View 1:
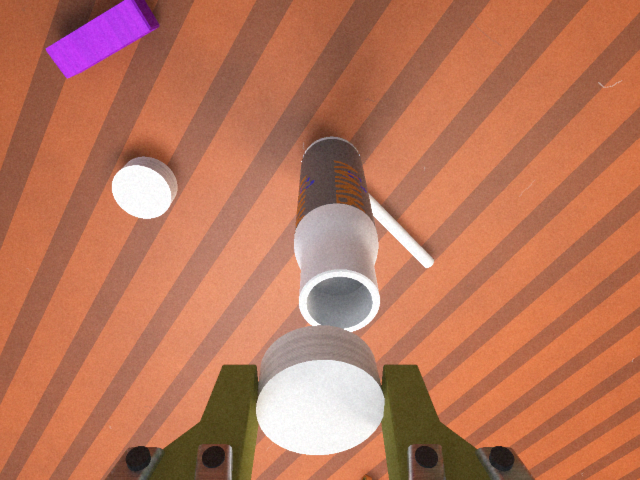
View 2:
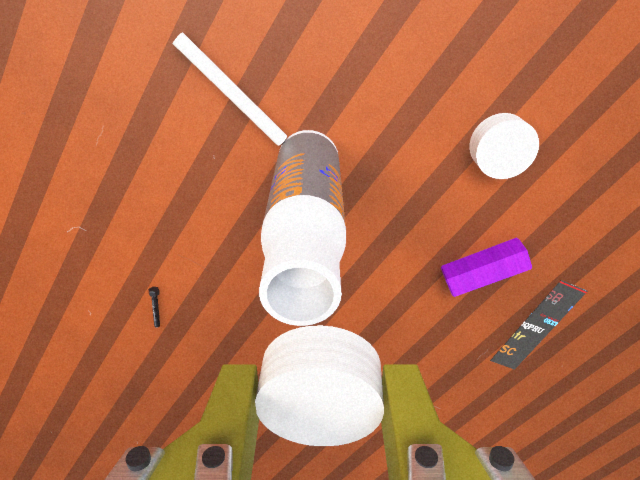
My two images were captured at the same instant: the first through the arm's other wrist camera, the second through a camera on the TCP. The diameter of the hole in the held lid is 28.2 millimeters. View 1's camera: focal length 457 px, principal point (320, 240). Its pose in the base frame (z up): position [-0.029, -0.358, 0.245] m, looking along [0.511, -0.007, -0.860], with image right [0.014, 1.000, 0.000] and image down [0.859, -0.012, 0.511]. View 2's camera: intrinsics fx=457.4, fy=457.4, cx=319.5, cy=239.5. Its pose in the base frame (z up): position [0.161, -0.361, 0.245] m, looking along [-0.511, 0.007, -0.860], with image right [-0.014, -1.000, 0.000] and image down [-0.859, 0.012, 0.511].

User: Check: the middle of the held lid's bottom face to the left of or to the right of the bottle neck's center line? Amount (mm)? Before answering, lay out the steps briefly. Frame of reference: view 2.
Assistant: Leading end at (321, 366), bottle neck at (300, 295)
Gap along the axis ≈ 30.8 mm
Pushed straight on, it lands at (321, 296)
Its miss has a component of 21.1 px to the right
Scale that way ≈ 3.02 px/mm
Offset = 21.1 / 3.02 = 7.0 mm
Answer: 7.0 mm right
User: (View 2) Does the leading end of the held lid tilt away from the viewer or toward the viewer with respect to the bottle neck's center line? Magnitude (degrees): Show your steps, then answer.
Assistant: If it were straight, the held lid would be seen about 46° from end-on
It's seen about 51° from end-on
Its tail end leans 51 - 46 = 5° away from the viewer, so its leading end points toward the viewer
Answer: 5° toward
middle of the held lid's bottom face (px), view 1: (318, 372)
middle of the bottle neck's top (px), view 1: (339, 303)
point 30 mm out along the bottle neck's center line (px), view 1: (343, 371)
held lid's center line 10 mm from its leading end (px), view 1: (320, 399)
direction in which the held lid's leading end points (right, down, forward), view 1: [-0.05, -0.44, 0.90]
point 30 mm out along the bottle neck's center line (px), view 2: (296, 362)
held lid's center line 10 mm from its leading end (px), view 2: (319, 397)
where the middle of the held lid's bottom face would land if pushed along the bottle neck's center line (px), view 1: (318, 302)
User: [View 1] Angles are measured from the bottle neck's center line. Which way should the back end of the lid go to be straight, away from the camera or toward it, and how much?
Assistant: Away from the camera, 5 degrees.
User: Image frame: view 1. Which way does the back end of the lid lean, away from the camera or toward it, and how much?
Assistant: Toward the camera, 5 degrees.
